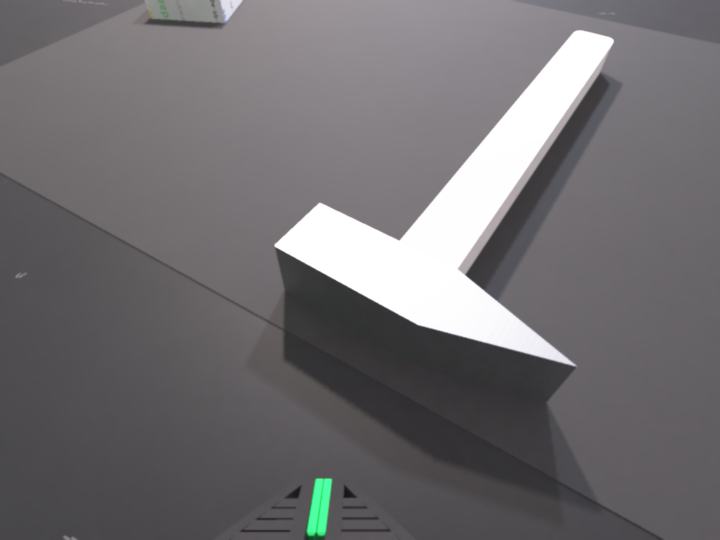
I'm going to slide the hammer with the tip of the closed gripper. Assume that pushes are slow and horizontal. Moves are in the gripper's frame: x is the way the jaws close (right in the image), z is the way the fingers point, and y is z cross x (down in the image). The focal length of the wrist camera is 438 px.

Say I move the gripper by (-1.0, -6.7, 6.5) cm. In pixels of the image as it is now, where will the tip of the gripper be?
(310, 241)

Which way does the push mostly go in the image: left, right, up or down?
up

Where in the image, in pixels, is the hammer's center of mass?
(414, 267)

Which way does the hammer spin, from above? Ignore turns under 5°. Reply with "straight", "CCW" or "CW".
CW
